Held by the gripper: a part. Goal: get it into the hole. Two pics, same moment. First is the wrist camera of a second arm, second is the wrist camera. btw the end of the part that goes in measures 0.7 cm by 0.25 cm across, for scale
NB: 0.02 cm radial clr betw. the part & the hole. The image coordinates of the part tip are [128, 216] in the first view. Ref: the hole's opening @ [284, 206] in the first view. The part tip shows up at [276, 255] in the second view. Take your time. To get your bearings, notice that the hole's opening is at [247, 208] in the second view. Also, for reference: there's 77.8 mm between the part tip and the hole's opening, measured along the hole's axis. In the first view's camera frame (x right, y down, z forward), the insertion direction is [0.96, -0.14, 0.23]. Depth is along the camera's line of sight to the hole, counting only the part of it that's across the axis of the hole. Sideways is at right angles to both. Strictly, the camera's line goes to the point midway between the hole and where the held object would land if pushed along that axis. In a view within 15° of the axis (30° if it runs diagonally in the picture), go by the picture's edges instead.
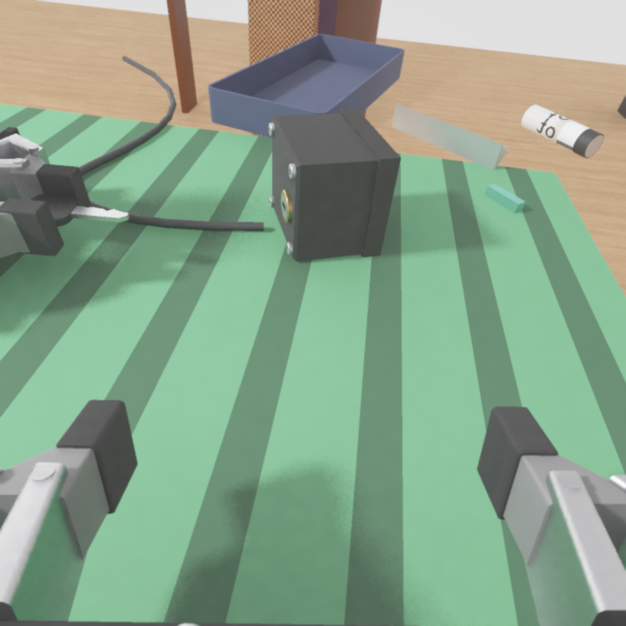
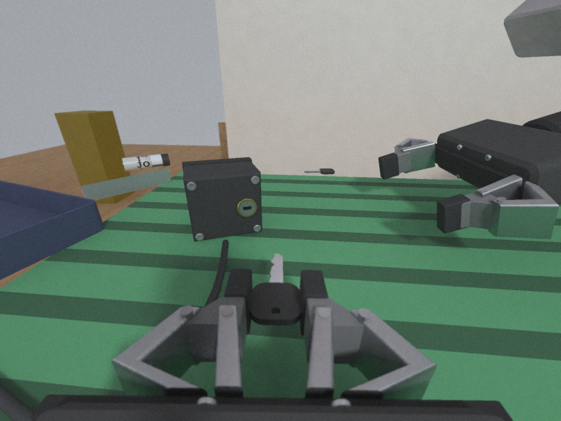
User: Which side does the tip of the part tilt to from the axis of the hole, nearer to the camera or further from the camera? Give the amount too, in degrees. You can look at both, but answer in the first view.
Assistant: 15 deg nearer
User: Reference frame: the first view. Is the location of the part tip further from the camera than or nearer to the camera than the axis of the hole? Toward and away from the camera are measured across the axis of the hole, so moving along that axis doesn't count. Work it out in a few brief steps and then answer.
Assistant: The first view: tip at [128, 216], hole at [284, 206]
The second view: tip at [276, 255], hole at [247, 208]
Let g be the gap along the axis, d the offset away from the first view's camera, and s the offset downward in the first view
s ≈ -1.2 mm
In the first view it looks 75.7 mm out along the axis: 0.98 g + 0.19 d = 75.7
In the second view it looks 2.9 mm across the axis (right is positive): -0.98 d + 0.17 s = 2.9
Solving: g = 77.9 mm, d = -3.2 mm
Final answer: nearer
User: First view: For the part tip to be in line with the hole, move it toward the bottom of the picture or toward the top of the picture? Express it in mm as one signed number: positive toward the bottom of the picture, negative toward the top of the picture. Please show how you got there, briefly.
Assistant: Tip at [128, 216], hole at [284, 206]
Gap along the axis ≈ 77.8 mm
Pushed straight in, it lands at [285, 203]
Its miss has a component of 2.4 px toward the top of the picture
Scale that way ≈ 1.95 px/mm
Offset = 2.4 / 1.95 = 1.2 mm
Final answer: +1.2
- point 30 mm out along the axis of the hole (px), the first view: [227, 210]
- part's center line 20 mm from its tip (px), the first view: [86, 212]
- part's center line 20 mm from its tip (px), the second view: [276, 277]
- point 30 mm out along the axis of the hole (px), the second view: [255, 223]
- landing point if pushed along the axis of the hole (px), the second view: [249, 205]
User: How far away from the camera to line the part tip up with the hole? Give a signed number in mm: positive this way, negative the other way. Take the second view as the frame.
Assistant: +1.7
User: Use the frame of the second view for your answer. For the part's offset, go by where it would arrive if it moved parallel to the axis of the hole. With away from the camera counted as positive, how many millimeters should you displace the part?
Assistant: 1.7 mm
